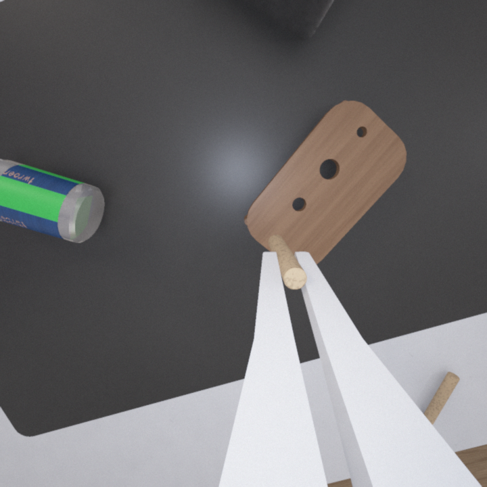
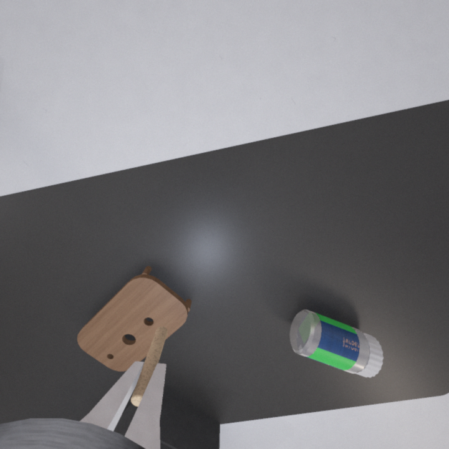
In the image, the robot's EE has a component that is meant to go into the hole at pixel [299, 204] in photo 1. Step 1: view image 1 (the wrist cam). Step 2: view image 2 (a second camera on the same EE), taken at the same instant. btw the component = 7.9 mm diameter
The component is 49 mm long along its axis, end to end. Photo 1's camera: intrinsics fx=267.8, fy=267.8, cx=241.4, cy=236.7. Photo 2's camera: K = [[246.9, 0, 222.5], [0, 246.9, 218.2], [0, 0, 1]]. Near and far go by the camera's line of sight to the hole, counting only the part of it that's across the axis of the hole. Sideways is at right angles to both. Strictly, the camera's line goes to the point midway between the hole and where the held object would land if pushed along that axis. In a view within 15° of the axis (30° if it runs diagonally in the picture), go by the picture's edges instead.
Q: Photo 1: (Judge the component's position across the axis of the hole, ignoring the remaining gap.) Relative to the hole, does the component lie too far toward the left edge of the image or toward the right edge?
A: It lies too far toward the left edge.
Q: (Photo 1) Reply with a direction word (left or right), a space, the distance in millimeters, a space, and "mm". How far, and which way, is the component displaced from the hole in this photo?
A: left 17 mm
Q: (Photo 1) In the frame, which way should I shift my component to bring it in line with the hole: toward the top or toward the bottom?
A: top
